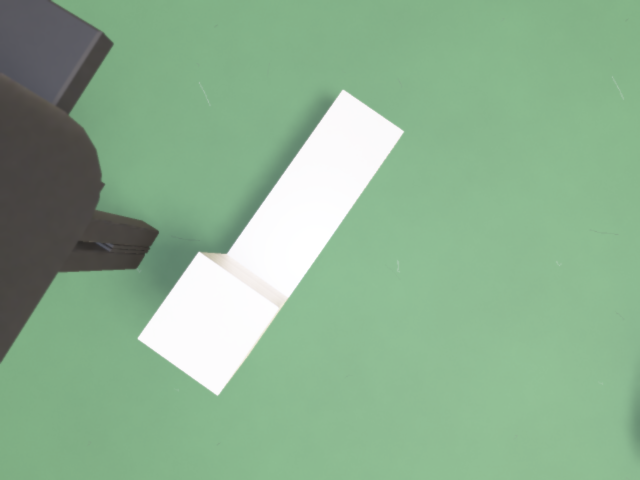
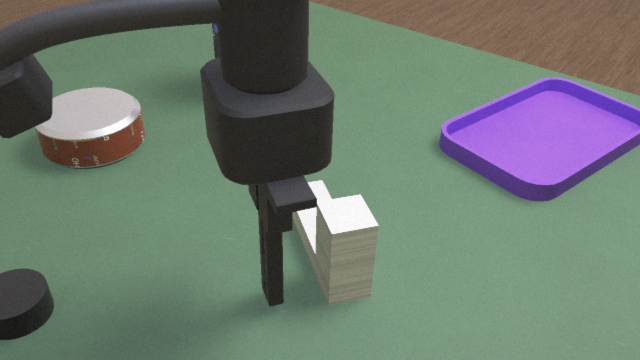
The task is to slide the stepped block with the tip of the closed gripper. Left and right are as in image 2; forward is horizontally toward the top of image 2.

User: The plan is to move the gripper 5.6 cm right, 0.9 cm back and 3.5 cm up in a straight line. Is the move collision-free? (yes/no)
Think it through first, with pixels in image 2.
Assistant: Path of the gripper's tip: [272, 295] to [368, 266]
Height above the table: 0.6 cm to 4.1 cm
After 3.7 cm, a finger hits the stepped block at [330, 276].
Answer: no
